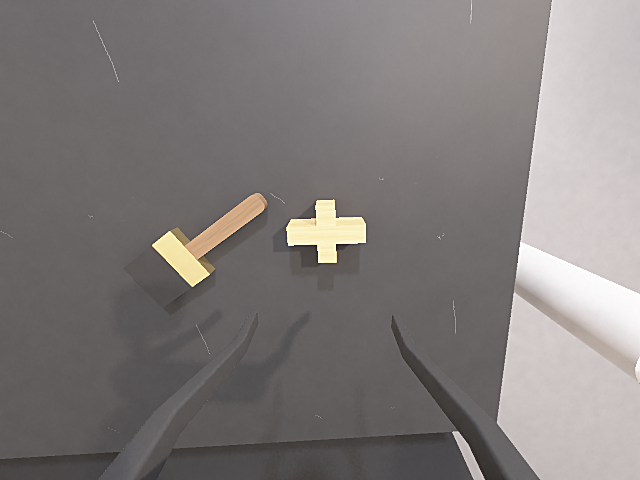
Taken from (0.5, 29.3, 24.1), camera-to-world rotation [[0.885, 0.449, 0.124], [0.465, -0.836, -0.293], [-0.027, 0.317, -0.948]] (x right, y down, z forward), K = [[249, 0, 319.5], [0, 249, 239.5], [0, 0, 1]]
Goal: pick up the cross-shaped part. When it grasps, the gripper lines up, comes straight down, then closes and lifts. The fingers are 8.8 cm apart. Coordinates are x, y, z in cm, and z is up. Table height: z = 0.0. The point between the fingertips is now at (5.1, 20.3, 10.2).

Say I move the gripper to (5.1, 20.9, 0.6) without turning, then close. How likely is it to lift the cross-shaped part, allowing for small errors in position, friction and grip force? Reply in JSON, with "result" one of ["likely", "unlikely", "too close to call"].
{"result": "too close to call"}
